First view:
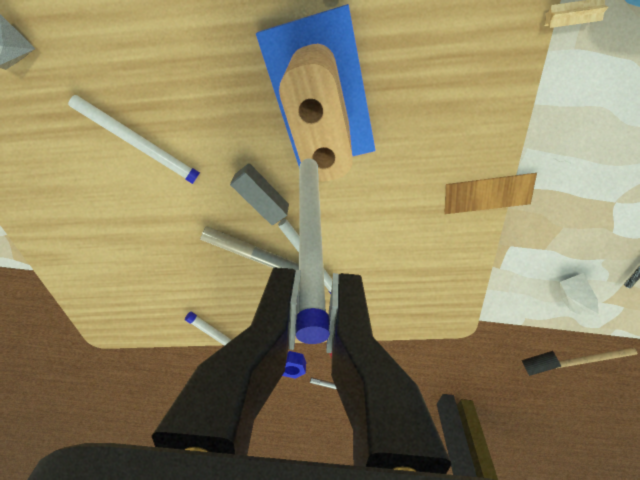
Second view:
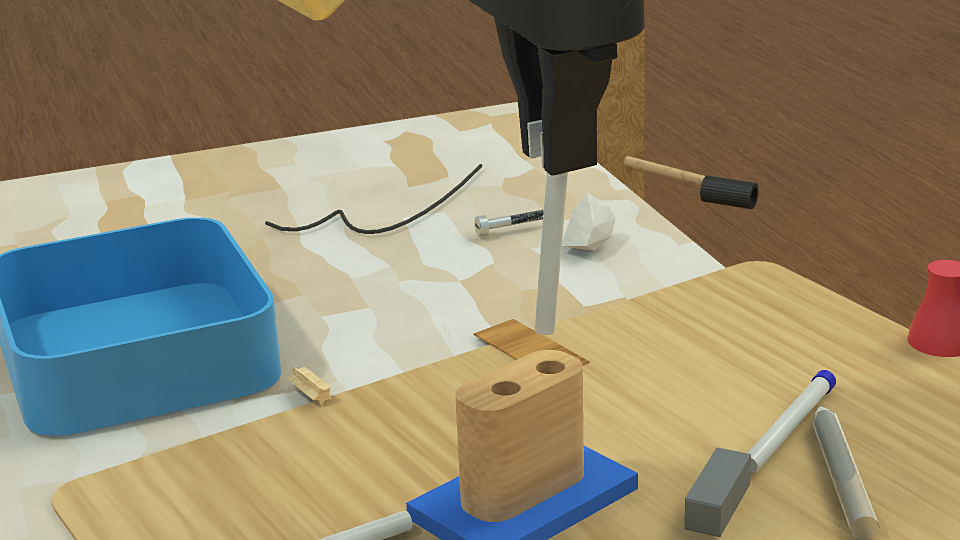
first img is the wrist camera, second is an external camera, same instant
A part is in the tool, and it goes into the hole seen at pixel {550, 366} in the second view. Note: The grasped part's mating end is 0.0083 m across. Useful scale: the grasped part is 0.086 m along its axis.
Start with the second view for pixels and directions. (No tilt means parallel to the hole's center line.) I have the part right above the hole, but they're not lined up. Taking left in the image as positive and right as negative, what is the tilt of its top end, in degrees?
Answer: -6°
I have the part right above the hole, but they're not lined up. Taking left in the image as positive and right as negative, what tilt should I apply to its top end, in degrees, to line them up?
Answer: 6°
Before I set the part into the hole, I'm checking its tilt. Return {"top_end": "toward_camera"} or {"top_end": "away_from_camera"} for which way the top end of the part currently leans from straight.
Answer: {"top_end": "away_from_camera"}
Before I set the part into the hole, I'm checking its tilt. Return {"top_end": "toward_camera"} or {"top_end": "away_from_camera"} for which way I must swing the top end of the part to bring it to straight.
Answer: {"top_end": "toward_camera"}
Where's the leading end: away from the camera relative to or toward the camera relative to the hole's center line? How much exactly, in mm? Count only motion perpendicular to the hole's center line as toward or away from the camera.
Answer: 8.5 mm toward
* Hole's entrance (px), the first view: (323, 158)
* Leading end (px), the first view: (308, 165)
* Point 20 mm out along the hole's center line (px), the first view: (322, 176)
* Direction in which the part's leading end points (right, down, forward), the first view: [-0.03, -0.70, 0.71]
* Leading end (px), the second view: (544, 331)
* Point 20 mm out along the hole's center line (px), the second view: (549, 323)
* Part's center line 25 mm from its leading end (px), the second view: (549, 272)
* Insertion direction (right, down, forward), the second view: [0.04, 0.91, 0.42]
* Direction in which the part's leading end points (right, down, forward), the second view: [-0.06, 0.95, 0.30]
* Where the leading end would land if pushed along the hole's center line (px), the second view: (545, 376)
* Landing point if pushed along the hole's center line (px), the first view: (310, 147)
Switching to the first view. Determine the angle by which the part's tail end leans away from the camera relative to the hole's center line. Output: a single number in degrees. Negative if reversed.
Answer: 8
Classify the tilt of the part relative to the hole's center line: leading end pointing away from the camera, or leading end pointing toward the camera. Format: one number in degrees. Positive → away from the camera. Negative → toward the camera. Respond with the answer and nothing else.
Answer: -8
